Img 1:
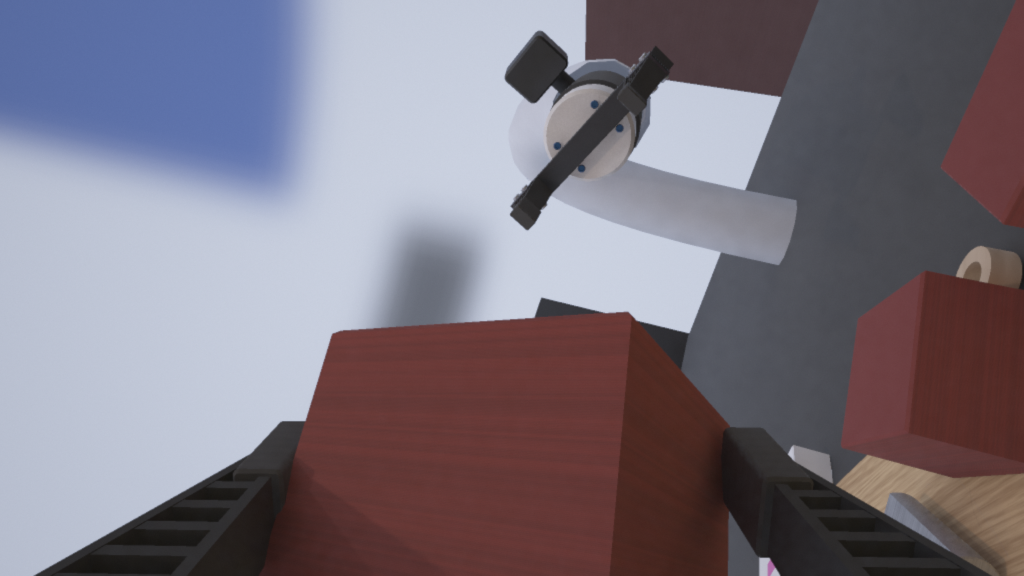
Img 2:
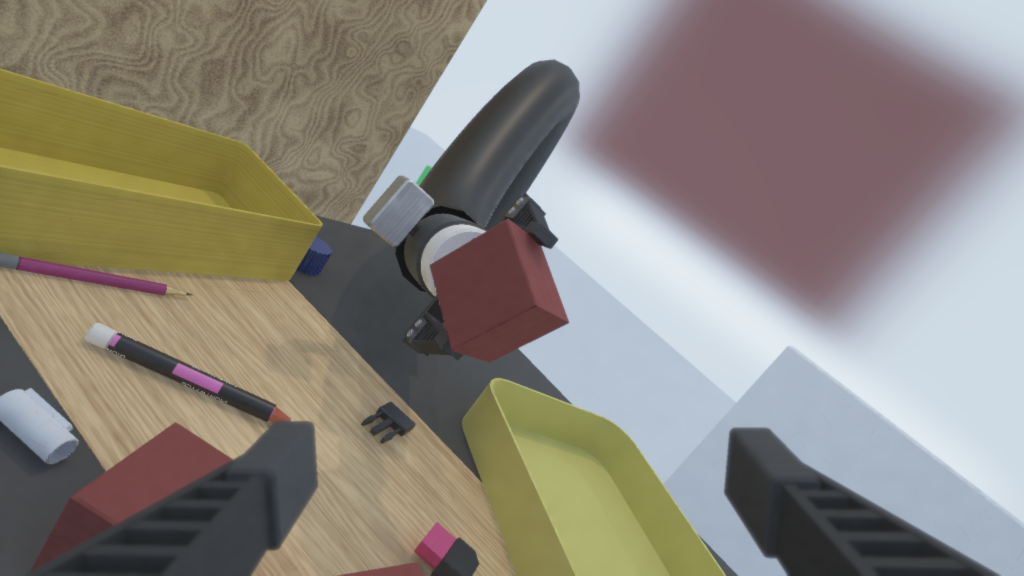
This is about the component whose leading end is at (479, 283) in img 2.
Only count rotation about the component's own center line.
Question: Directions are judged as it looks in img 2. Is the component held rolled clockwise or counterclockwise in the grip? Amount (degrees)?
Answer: clockwise, 30.4 degrees
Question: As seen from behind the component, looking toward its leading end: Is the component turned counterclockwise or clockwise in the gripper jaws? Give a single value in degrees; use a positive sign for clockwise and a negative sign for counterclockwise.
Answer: -30.4
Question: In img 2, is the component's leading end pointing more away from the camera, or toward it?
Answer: toward
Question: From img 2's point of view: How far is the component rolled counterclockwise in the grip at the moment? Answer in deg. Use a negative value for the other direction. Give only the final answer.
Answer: -30.4
